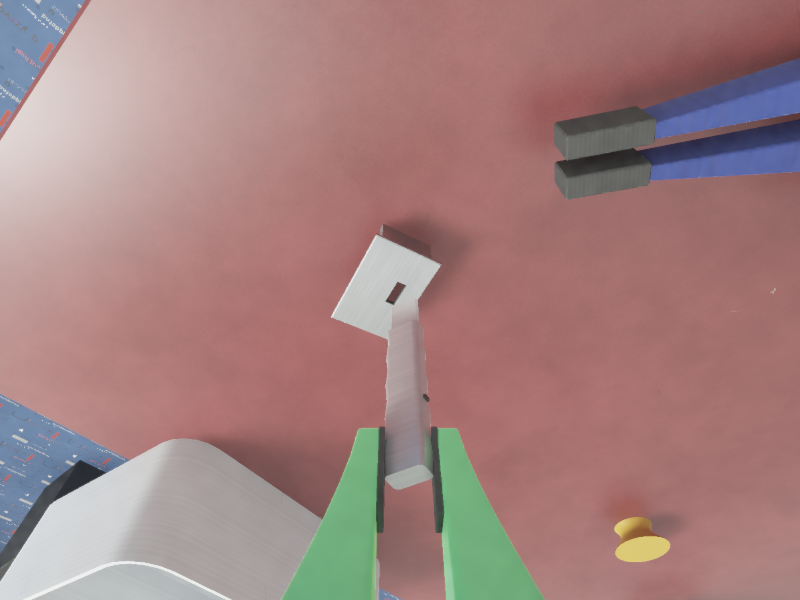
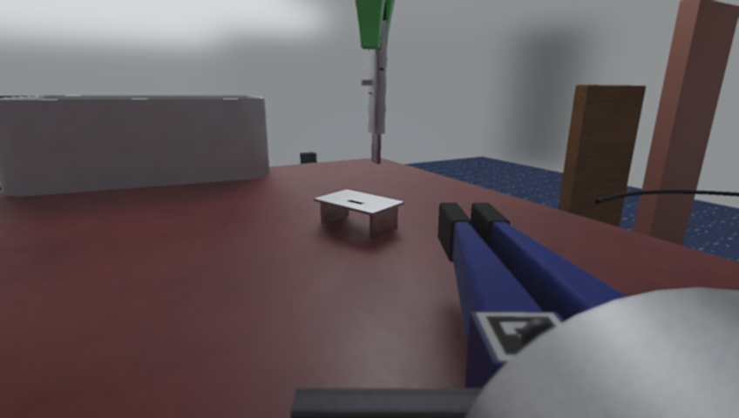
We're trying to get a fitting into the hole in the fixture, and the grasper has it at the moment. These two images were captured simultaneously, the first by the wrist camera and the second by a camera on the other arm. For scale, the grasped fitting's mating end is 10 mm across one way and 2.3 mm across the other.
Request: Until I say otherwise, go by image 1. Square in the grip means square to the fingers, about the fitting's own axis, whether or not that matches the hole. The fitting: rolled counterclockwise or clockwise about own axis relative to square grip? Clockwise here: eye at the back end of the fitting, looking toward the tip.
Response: counterclockwise
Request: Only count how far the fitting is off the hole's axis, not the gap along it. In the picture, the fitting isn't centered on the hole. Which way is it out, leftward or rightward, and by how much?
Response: Rightward, 3.7 mm
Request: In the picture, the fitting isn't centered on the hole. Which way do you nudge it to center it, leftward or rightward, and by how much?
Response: Leftward, 3.7 mm
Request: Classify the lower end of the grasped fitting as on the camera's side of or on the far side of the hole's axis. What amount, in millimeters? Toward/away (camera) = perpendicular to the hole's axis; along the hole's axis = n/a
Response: 13.1 mm to the camera's side
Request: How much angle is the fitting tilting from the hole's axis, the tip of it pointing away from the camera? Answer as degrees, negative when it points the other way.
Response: +0.6
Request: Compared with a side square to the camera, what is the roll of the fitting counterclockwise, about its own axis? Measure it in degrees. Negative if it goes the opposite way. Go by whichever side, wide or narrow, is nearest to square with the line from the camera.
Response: +28.9
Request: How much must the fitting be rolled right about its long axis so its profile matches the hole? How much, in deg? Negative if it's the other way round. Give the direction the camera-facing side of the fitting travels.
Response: -32.1
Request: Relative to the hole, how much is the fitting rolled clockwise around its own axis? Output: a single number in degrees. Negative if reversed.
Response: +32.1
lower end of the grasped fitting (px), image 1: (404, 303)
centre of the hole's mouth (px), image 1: (395, 293)
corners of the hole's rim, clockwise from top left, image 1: (397, 282), (405, 285), (393, 304), (386, 301)
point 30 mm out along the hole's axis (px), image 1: (395, 338)
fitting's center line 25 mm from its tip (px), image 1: (405, 347)
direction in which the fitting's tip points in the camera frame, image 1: [0.00, -0.58, 0.82]
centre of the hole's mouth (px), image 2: (355, 202)
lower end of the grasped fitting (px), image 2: (375, 162)
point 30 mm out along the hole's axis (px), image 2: (355, 152)
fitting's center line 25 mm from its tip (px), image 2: (376, 118)
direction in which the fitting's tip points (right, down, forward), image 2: [-0.01, 0.96, 0.29]
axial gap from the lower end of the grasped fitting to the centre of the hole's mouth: 25.4 mm
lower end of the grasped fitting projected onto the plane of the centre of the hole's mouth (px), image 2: (375, 205)
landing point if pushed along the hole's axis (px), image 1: (404, 268)
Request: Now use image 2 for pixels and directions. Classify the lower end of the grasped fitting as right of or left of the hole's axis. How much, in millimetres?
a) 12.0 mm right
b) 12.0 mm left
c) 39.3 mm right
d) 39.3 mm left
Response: a
